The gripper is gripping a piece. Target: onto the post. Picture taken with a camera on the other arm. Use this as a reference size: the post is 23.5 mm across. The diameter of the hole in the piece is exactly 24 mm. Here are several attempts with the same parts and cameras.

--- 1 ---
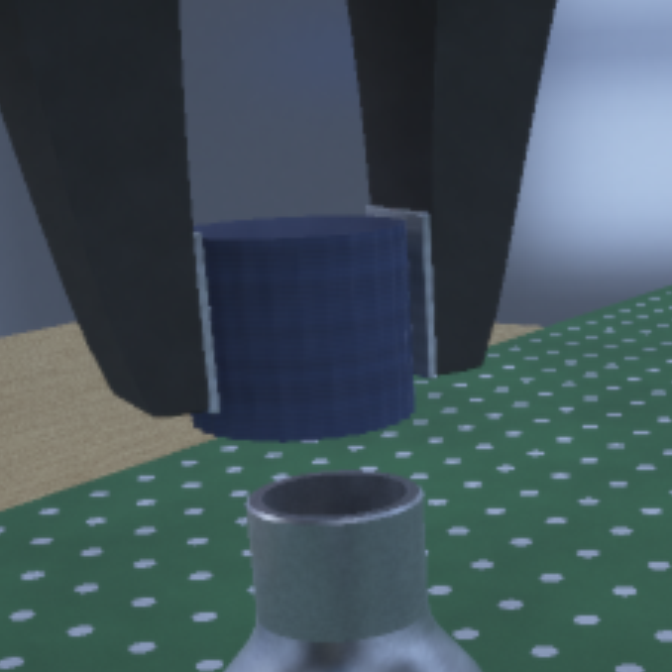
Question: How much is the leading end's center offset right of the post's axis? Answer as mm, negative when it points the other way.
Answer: -3
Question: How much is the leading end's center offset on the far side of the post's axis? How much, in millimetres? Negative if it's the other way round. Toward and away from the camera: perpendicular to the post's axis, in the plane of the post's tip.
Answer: 3
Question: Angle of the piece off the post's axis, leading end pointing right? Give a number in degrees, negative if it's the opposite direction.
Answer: 0
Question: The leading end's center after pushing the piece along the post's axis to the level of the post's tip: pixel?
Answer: [310, 488]
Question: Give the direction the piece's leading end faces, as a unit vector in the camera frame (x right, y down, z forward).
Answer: [0.03, 0.93, 0.35]

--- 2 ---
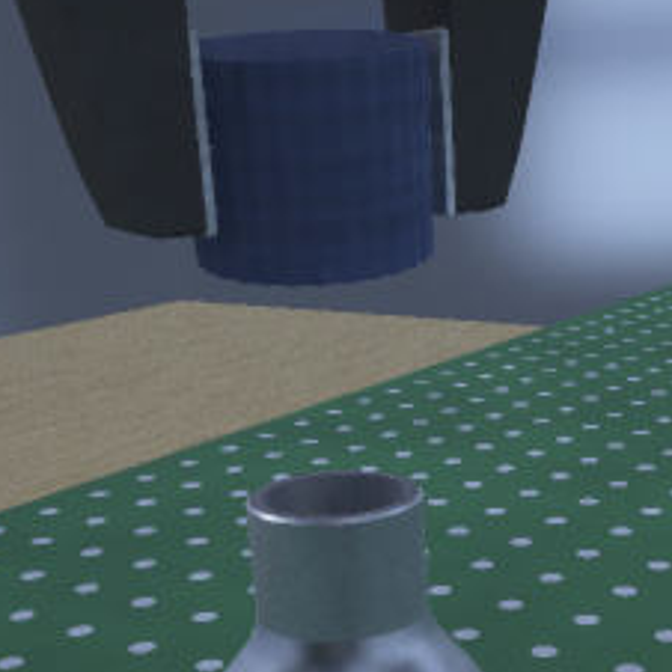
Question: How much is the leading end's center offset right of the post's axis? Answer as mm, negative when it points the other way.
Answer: 0
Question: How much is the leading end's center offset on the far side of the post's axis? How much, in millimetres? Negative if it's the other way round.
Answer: 0
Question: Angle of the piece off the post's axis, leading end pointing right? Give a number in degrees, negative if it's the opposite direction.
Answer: 0
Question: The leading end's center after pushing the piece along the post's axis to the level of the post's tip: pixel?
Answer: [333, 494]
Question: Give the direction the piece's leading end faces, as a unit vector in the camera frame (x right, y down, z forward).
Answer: [0.02, 0.87, 0.49]

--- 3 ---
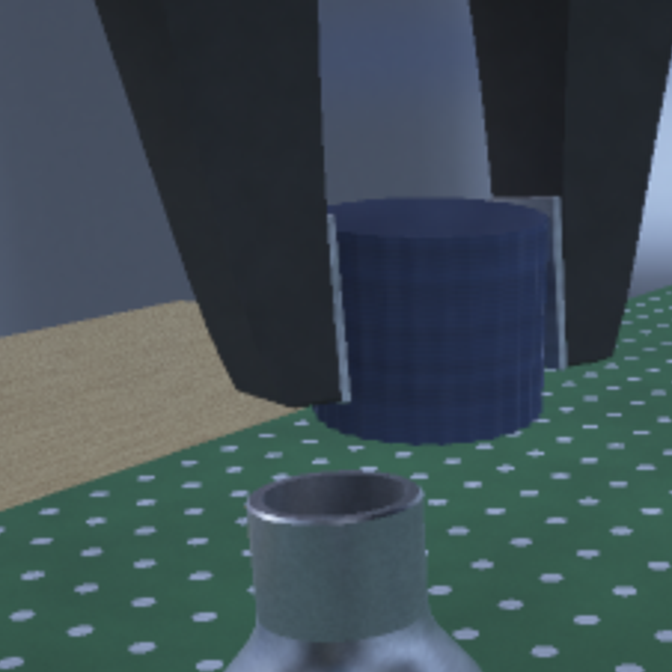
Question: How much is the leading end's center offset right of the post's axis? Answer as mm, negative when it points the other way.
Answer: 13
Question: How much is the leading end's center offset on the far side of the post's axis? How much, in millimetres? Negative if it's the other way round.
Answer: -3
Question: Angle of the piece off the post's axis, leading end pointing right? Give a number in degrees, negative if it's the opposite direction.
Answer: -2
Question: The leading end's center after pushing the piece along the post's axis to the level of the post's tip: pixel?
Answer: [431, 494]
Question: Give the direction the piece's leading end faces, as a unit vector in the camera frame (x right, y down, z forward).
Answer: [-0.01, 0.91, 0.42]

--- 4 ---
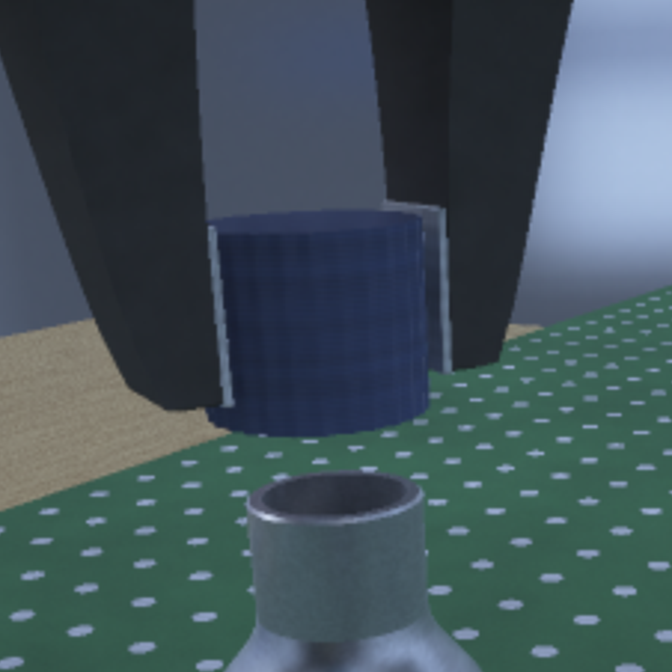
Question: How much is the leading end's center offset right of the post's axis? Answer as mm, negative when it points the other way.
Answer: -1
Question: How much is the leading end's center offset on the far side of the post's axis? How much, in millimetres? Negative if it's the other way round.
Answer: 3
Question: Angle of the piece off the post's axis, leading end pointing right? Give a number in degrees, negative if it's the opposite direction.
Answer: 0
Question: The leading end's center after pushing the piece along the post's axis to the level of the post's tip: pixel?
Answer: [325, 488]
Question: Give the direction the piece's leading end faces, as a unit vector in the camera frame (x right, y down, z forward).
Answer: [0.03, 0.93, 0.36]

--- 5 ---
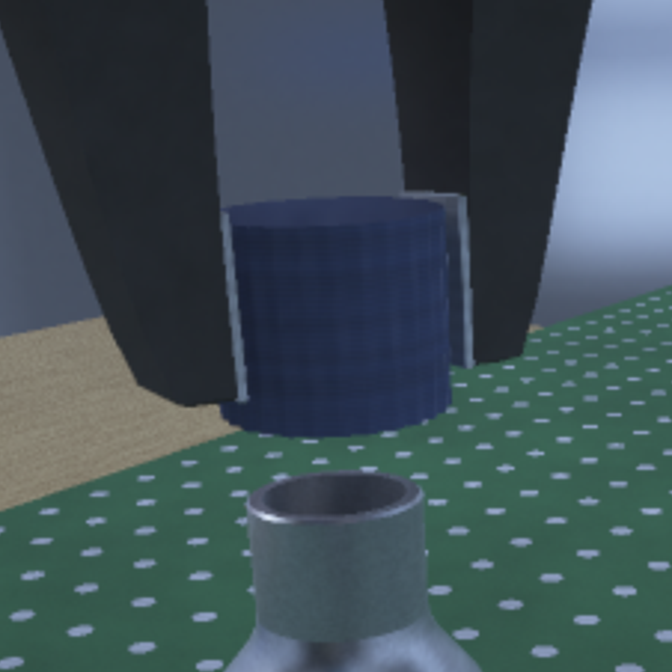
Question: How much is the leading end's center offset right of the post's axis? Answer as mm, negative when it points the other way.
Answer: 1
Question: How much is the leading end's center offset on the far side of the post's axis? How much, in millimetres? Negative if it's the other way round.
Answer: -3
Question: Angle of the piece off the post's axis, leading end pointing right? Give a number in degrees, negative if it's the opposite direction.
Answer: 0
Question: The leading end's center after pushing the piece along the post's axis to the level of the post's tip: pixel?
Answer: [343, 499]
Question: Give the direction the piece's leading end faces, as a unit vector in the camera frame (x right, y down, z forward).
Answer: [0.03, 0.92, 0.39]

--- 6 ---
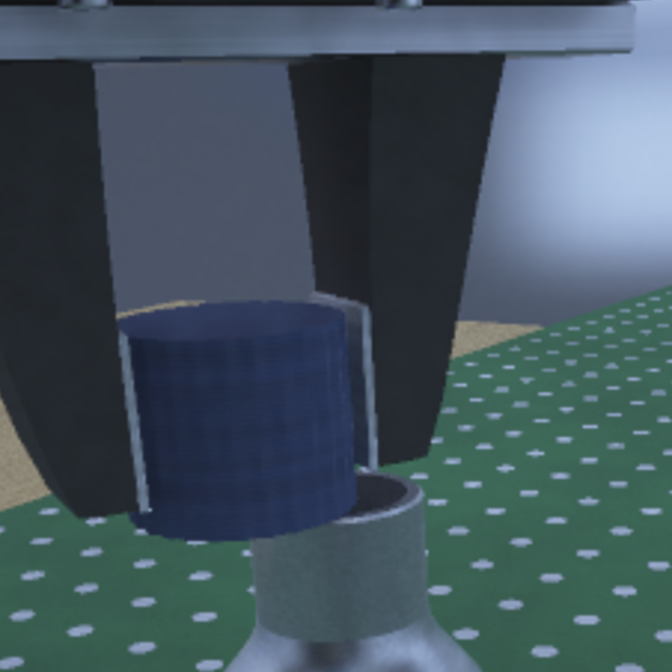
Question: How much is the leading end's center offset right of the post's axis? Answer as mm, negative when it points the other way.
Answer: -12
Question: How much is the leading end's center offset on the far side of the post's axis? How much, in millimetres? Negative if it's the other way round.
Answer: -3
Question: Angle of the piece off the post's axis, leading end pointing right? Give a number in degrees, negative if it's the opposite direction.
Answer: 0
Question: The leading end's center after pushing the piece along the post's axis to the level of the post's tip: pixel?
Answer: [244, 506]
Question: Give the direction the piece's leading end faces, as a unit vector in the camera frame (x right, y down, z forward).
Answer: [0.03, 0.93, 0.35]

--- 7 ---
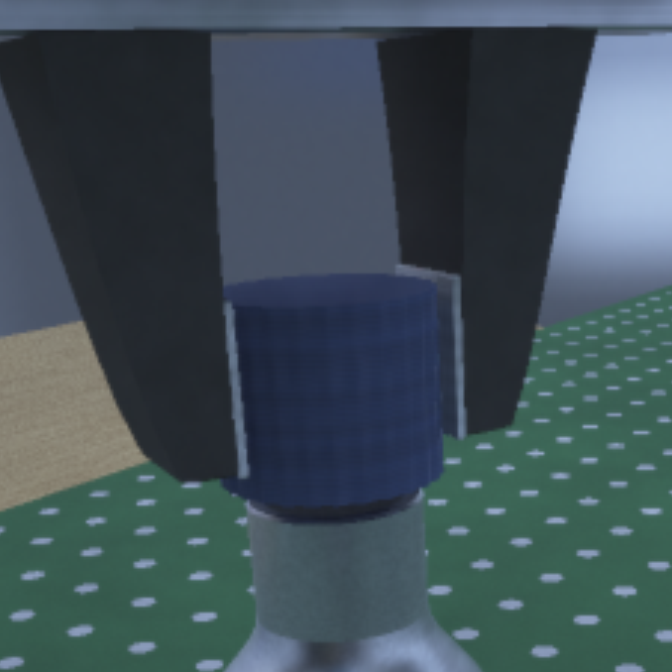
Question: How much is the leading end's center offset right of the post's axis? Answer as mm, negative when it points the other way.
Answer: 0
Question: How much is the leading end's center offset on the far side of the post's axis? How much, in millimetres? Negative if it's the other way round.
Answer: 0
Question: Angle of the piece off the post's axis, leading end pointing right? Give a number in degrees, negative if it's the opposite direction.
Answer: 0
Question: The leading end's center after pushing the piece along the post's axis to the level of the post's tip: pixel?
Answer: [334, 493]
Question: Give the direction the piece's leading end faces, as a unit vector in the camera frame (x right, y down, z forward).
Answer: [0.03, 0.93, 0.35]

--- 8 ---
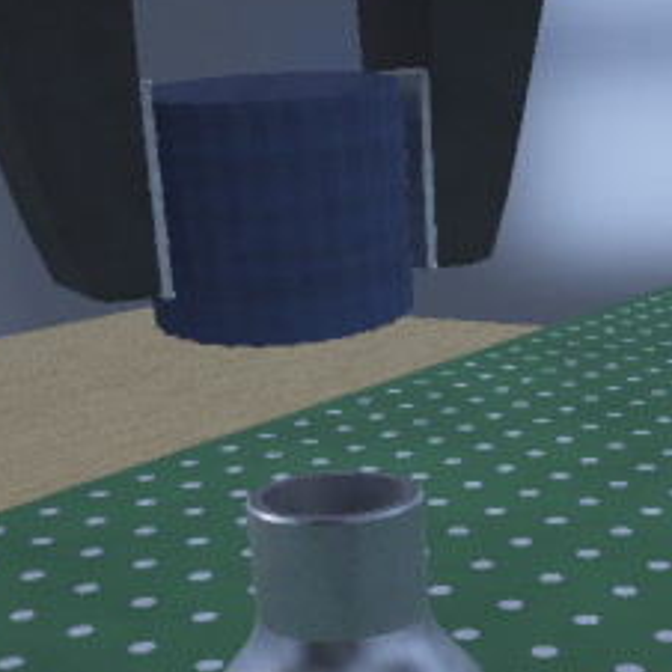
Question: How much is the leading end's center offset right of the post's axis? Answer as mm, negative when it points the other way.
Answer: -4
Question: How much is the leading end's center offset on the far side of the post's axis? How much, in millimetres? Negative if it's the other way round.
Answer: -15
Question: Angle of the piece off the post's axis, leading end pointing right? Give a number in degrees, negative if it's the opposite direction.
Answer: 1
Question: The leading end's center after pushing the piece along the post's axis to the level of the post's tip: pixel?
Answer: [304, 531]
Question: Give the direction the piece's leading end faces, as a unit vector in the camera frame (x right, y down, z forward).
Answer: [0.04, 0.89, 0.45]
